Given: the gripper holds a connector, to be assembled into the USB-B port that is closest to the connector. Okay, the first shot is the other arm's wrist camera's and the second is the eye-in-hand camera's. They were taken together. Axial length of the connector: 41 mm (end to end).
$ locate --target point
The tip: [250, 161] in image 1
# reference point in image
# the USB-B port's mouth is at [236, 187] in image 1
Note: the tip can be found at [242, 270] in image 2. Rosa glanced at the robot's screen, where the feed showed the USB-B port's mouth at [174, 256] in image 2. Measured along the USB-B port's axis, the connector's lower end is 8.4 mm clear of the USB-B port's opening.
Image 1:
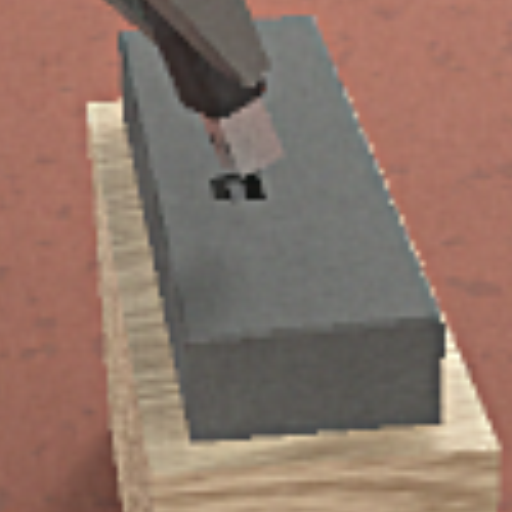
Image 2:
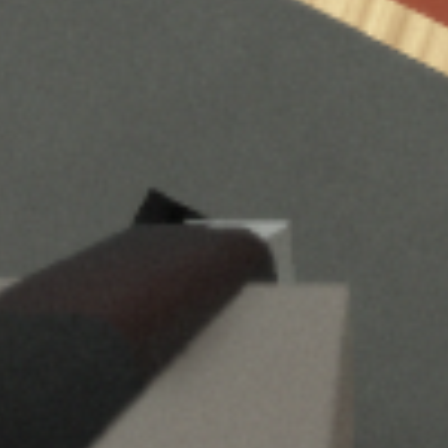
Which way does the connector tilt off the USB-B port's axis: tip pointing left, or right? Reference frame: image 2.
right
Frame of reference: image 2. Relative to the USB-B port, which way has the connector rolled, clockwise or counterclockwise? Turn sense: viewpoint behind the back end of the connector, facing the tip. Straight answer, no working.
counterclockwise
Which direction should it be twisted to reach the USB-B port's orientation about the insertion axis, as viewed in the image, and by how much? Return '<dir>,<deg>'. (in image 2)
clockwise,27
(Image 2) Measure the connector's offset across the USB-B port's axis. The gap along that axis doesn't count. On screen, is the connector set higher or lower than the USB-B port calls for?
lower
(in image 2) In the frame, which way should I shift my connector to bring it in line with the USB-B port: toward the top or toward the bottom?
top
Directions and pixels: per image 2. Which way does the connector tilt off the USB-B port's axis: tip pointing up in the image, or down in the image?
up
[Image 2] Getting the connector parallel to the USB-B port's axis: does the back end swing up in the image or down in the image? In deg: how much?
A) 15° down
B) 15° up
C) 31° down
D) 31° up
B
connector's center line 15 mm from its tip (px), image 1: [218, 80]
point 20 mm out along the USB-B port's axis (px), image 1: [232, 75]
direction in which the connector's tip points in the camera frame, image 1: [0.40, 0.83, 0.38]
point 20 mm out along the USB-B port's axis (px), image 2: [127, 230]
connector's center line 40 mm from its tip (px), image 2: [47, 396]
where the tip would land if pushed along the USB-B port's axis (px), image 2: [255, 278]
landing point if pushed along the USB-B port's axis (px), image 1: [252, 207]
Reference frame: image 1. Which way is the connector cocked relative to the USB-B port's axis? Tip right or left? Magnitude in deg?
right, 17°
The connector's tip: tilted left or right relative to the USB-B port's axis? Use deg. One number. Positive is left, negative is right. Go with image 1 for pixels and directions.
-17
